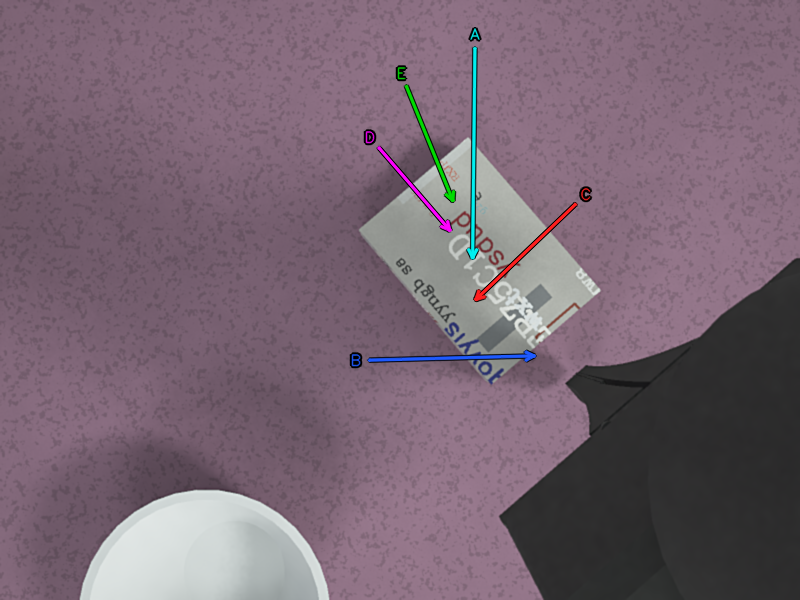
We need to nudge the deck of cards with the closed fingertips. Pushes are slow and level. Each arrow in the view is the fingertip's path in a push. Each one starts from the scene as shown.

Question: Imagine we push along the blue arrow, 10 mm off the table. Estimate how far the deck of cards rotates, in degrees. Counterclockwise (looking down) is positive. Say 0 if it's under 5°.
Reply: 28

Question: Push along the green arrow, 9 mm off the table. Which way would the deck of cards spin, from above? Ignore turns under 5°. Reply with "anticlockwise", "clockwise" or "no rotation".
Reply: no rotation

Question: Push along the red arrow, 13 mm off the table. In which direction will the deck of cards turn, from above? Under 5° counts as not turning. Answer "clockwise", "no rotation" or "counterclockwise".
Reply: clockwise
